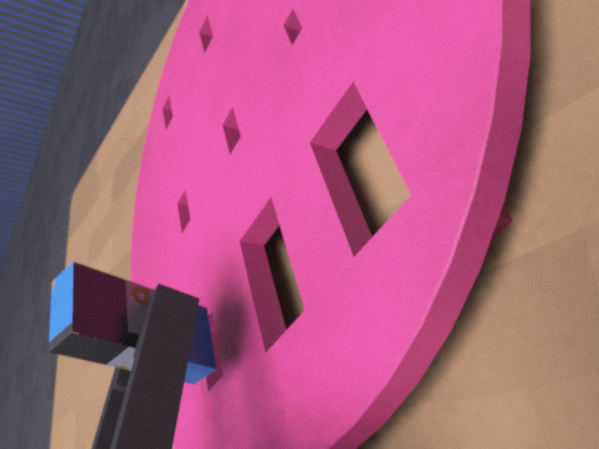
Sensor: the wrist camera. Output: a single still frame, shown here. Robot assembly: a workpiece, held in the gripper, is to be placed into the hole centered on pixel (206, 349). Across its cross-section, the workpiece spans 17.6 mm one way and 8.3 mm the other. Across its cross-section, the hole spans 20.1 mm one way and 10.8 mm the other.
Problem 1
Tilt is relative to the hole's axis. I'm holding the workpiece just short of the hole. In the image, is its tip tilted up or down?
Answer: Down
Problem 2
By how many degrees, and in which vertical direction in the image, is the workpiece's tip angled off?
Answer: 10° down
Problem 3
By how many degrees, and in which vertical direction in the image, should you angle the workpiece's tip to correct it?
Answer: 10° up
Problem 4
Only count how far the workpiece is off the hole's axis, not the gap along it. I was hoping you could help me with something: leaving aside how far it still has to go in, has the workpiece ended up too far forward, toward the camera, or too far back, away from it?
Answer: forward
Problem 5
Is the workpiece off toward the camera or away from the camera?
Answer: toward the camera
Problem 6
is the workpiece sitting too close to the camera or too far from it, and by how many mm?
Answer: too close to the camera, 16 mm
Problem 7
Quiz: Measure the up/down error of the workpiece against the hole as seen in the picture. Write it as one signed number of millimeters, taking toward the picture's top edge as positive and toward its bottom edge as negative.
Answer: +1 mm
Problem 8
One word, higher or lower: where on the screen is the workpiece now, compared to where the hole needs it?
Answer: higher
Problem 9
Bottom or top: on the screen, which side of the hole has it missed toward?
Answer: top
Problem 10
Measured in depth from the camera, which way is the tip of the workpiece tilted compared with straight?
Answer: Away from the camera
